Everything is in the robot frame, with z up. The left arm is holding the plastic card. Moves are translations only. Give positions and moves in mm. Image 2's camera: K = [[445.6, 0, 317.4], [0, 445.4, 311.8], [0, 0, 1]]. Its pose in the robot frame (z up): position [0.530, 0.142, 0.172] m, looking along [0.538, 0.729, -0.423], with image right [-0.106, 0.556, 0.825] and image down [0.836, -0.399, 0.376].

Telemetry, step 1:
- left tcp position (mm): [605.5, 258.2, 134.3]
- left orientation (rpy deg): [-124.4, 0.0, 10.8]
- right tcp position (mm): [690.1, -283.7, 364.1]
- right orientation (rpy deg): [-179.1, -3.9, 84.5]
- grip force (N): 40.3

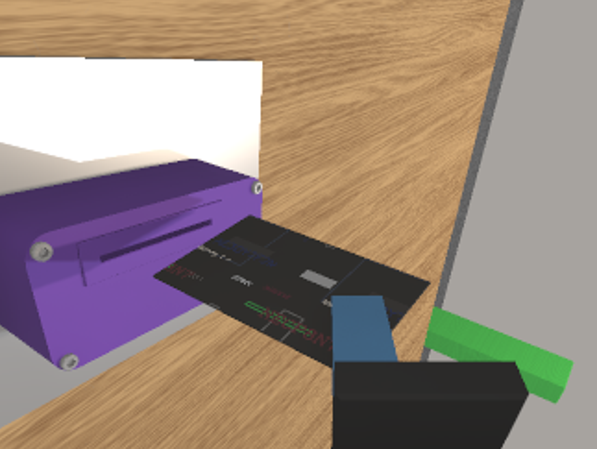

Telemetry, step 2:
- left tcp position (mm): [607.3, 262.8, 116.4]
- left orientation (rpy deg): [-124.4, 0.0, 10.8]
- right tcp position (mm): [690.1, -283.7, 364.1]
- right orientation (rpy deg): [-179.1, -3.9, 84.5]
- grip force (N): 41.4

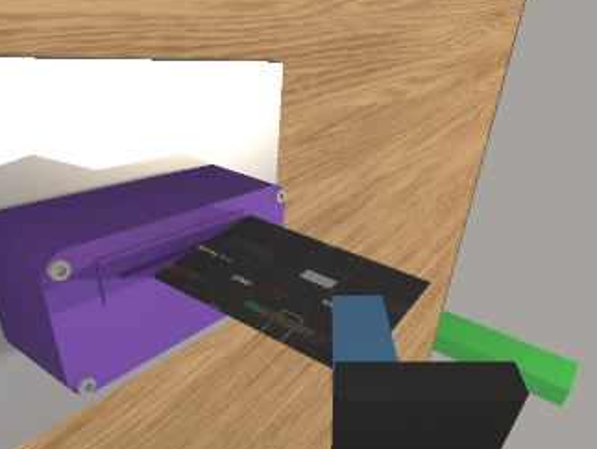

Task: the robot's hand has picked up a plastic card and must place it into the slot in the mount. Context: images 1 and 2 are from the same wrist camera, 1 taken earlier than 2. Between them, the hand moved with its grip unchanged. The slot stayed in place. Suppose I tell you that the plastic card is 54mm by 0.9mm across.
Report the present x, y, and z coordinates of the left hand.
[607.3, 262.8, 116.4]
